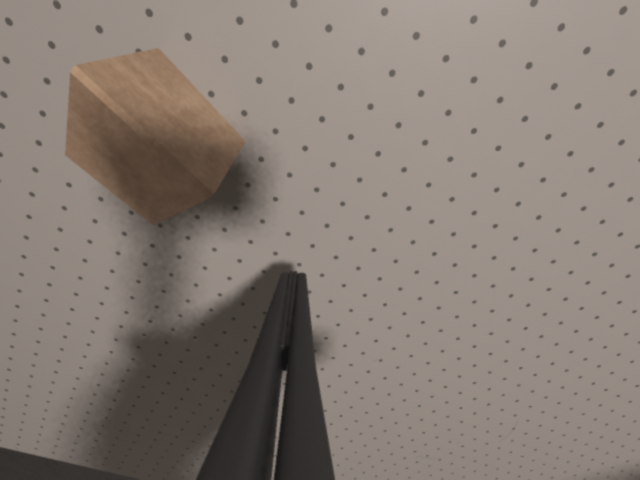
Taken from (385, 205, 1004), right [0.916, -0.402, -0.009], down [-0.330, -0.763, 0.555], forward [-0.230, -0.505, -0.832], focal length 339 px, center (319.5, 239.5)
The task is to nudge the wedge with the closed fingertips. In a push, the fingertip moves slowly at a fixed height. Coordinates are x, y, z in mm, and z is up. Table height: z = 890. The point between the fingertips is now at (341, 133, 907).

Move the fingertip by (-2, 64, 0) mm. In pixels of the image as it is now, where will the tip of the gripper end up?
(187, 125)

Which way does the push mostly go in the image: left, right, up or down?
up

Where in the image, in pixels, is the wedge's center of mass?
(152, 147)

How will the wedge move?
It slides, and turns counterclockwise by about 40° (seen from above).

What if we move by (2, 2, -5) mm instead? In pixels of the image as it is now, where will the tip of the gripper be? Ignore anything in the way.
(297, 268)

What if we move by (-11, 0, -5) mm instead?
(270, 283)

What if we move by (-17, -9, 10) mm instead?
(262, 331)
